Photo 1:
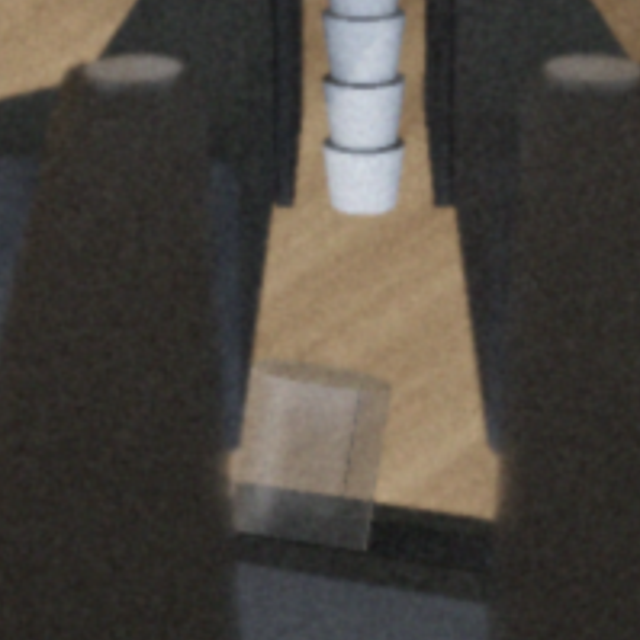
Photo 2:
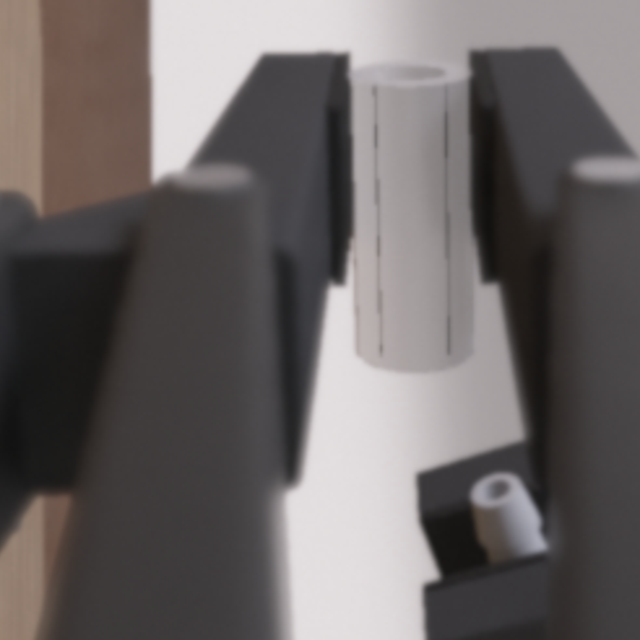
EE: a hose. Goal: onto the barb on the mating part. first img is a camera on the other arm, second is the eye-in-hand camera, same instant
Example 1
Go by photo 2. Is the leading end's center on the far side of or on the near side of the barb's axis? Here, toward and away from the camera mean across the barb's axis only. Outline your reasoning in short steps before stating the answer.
Photo 2: leading end at (414, 351), barb at (495, 490)
Photo 1: leading end at (321, 372), barb at (363, 202)
Let g be the gap along the axis, d the offset away from photo 2's camera, and s the offset to the right in photo 2
s ≈ -2.8 mm
In photo 2 it looks 14.1 mm out along the axis: 0.82 g + 0.58 d + 0.01 s = 14.1
In photo 1 it looks -3.2 mm across the axis (right is positive): -0.99 d - 0.13 s = -3.2
Solving: g = 14.7 mm, d = 3.6 mm
=> far side

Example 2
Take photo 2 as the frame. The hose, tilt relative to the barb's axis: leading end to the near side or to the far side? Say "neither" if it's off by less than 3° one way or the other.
near side

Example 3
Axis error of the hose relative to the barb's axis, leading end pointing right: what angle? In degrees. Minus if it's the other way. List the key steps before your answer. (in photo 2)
Leading end at (414, 351)
20 mm back along its center line: (411, 141)
If it were straight, that would be at (347, 163)
The difference has a component of 67.8 px right
At about 11.34 px/mm, that's 67.8 / 11.34 = 6.0 mm
Its back end leans asin(6.0 / 20) = 17° that way, so its leading end points left
=> -17

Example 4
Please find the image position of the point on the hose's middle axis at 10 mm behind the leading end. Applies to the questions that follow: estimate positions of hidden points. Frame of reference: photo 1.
(300, 502)

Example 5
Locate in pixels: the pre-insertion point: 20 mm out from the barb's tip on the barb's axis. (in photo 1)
(363, 453)

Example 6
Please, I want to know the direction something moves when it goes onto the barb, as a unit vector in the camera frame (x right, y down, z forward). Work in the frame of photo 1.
[0.00, -0.97, -0.25]

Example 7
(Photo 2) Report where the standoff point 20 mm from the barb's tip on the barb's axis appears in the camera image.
(433, 312)

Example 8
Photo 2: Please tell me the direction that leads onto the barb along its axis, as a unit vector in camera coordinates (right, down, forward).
[0.30, 0.88, 0.38]

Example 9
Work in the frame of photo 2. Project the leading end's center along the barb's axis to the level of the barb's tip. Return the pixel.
(460, 478)

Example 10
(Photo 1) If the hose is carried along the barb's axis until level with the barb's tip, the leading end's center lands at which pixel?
(320, 188)
